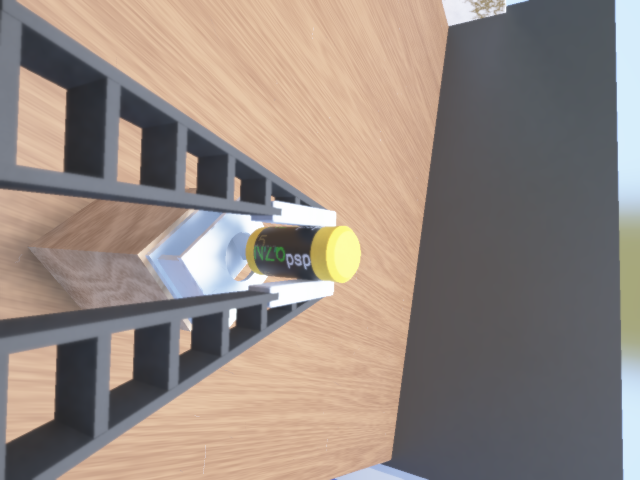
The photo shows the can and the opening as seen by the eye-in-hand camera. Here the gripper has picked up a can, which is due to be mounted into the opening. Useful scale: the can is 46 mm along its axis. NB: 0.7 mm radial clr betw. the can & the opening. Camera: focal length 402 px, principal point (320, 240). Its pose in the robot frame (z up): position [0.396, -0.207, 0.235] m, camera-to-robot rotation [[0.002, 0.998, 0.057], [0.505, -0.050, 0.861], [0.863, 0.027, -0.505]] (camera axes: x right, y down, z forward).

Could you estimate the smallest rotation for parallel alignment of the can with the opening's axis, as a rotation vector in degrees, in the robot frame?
[-7, 1, 0]
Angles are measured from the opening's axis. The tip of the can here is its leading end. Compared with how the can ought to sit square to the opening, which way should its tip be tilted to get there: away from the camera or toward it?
Toward it
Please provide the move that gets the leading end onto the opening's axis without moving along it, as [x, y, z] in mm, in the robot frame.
[3.1, 0.3, 0.0]
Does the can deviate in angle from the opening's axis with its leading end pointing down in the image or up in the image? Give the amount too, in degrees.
0 degrees
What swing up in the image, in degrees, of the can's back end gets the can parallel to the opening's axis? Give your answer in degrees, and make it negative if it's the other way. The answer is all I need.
0
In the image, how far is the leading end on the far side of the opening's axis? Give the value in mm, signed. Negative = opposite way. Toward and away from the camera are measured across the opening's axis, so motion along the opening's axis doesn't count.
-0.6
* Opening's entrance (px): (243, 256)
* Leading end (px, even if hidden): (260, 251)
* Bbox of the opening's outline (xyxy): [225, 231, 259, 281]
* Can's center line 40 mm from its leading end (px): (334, 253)
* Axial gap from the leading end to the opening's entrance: 10.4 mm
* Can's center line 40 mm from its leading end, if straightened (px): (341, 255)
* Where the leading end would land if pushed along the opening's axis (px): (242, 250)
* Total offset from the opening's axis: 3.1 mm
